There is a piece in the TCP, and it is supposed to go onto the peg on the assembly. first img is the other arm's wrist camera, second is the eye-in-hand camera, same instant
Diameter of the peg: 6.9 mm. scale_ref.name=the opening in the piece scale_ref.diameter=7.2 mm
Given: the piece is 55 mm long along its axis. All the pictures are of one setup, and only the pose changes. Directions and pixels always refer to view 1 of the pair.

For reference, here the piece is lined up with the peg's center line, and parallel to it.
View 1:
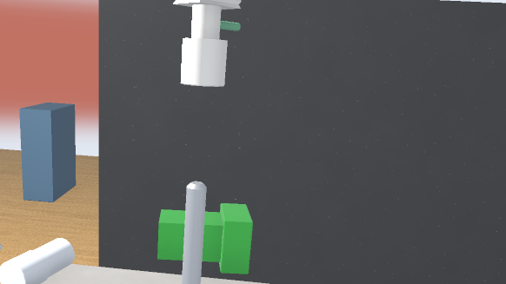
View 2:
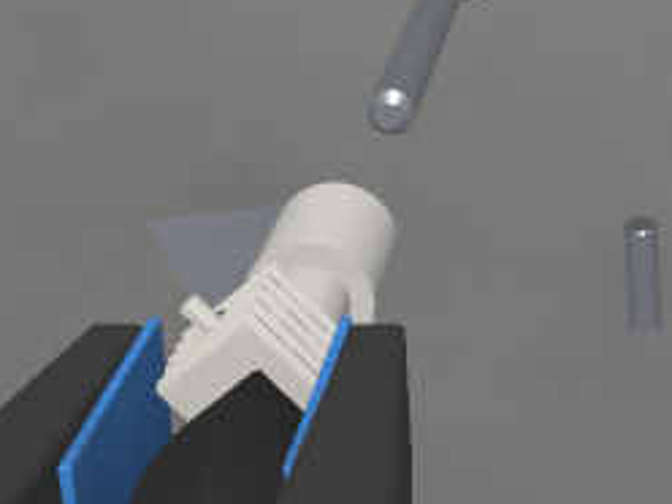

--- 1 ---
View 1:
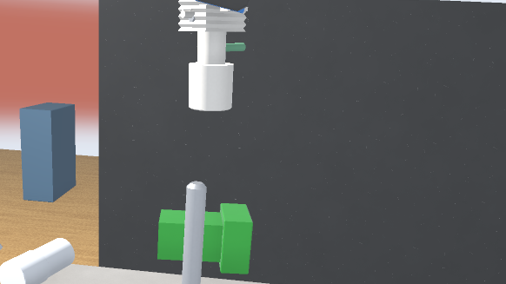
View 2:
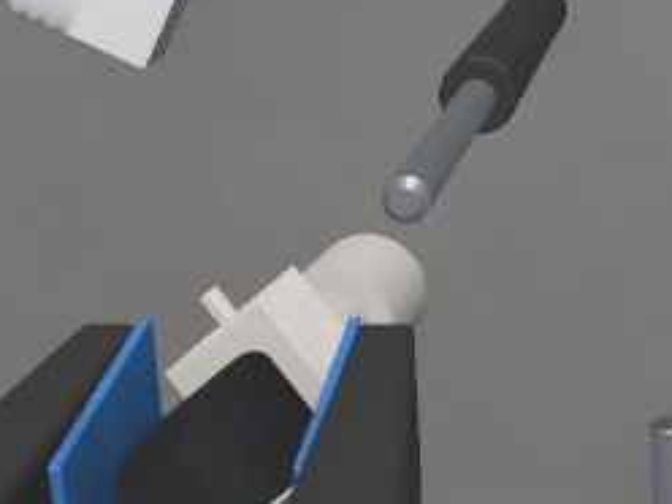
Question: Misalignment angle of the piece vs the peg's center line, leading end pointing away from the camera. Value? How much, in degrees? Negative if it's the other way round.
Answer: 4
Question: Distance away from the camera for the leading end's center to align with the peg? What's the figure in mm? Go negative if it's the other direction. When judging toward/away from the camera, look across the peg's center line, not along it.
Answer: -1
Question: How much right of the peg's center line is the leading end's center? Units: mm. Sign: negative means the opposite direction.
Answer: 3
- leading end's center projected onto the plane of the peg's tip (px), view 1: (205, 182)
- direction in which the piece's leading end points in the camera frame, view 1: [-0.02, 0.95, 0.31]
